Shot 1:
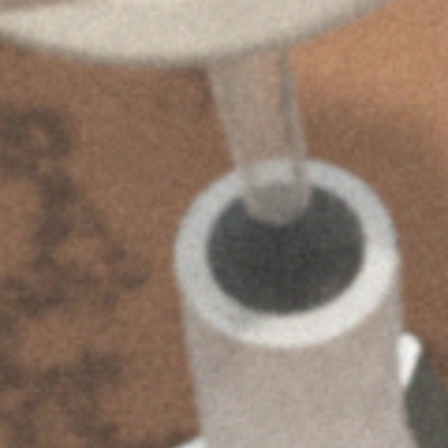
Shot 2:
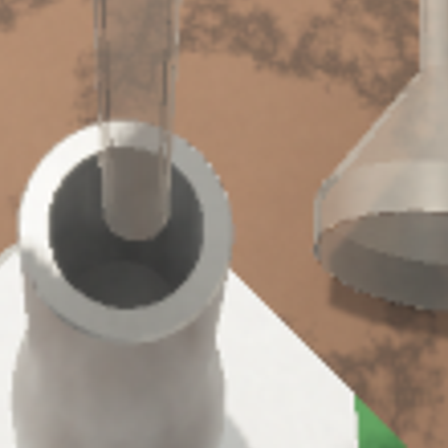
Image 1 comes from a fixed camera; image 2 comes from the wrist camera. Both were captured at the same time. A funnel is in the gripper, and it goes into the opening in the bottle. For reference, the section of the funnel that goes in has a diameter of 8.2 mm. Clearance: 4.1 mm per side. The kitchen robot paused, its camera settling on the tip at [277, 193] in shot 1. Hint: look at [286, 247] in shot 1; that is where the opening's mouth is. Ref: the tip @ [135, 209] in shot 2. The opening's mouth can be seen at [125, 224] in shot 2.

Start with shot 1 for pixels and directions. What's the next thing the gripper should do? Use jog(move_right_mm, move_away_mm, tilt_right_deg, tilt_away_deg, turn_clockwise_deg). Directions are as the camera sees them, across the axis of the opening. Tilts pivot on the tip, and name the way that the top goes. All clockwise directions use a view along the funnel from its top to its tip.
jog(0.4, -1.5, 3, 10, 0)
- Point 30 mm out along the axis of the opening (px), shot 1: [269, 67]
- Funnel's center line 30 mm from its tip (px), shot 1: [247, 54]
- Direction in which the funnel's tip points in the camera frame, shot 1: [0.06, 0.38, 0.93]
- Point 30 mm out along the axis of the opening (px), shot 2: [130, 94]
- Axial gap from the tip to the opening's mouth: 7.4 mm
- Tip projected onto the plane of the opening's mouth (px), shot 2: [134, 237]
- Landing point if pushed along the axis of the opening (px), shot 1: [281, 235]
